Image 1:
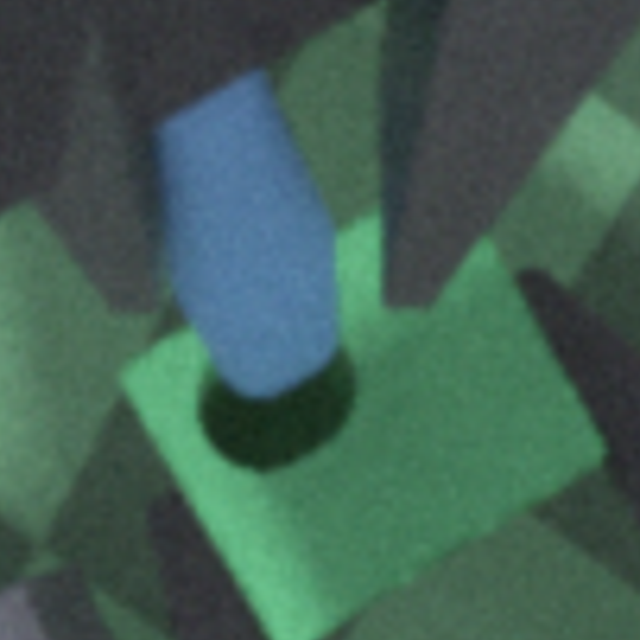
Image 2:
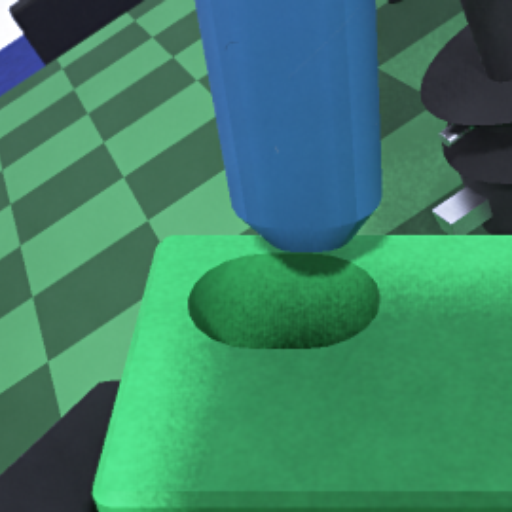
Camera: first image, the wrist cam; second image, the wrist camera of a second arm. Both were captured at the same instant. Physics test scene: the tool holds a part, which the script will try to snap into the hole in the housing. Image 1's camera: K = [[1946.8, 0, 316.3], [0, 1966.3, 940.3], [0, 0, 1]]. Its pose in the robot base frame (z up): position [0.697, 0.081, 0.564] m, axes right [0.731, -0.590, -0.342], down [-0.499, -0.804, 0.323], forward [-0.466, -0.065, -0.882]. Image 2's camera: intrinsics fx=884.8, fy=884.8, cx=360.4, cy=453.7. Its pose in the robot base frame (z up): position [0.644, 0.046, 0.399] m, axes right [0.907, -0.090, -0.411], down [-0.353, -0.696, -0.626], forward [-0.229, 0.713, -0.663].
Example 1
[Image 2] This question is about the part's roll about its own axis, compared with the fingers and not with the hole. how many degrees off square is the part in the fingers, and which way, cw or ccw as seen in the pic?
27° ccw
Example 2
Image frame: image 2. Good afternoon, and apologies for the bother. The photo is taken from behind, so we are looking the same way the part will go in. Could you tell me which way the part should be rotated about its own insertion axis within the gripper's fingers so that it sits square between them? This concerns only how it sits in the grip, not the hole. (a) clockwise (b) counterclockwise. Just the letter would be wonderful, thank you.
a
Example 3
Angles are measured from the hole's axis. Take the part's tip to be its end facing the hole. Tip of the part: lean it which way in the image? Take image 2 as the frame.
Left
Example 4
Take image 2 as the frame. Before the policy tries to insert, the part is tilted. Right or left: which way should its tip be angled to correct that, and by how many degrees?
Left, 3 degrees
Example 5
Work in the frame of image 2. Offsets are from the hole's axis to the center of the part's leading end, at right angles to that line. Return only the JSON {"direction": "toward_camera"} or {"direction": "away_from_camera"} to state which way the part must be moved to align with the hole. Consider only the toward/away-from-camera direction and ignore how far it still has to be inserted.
{"direction": "toward_camera"}
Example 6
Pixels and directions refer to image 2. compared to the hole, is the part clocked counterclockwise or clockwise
clockwise
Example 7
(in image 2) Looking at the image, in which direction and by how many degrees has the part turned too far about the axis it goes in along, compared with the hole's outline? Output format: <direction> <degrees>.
clockwise 3
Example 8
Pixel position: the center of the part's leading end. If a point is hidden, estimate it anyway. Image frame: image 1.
(277, 342)
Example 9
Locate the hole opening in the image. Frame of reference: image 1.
(276, 394)
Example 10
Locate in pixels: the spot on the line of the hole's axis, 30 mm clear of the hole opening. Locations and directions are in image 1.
(277, 353)
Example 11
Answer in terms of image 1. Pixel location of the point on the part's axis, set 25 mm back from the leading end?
(267, 307)
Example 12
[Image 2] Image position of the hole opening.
(284, 298)
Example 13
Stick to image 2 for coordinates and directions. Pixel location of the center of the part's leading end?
(310, 233)
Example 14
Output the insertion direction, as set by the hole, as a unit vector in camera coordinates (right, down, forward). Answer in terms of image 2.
[0.00, 0.67, 0.74]
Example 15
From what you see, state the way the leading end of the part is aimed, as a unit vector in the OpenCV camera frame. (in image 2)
[0.05, 0.67, 0.74]
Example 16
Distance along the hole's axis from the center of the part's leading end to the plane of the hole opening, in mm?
5 mm
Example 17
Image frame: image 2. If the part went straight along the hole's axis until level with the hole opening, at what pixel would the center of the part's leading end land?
(312, 272)
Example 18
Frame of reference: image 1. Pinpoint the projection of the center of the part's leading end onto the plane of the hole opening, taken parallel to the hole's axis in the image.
(276, 348)
